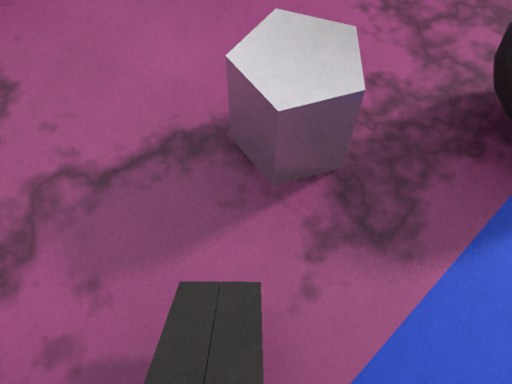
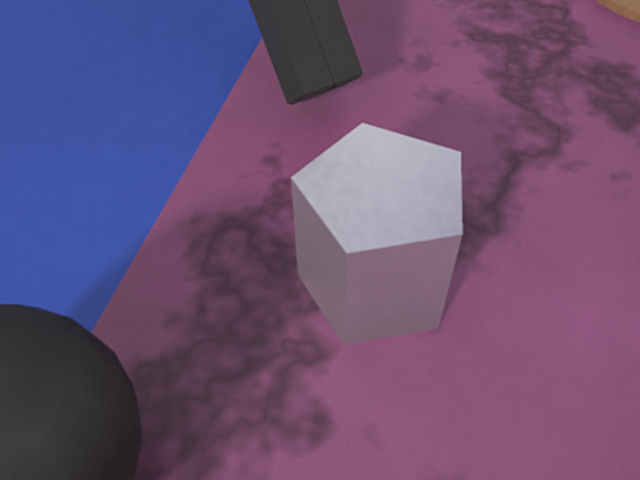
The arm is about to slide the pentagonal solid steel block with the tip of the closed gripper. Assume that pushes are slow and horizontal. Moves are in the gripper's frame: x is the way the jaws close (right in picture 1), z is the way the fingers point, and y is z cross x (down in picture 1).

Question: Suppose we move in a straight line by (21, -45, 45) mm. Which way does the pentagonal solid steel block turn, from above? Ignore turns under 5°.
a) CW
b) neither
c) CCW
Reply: b

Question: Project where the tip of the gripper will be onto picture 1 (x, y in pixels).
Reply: (283, 144)

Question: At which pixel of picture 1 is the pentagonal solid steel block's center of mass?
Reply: (294, 101)
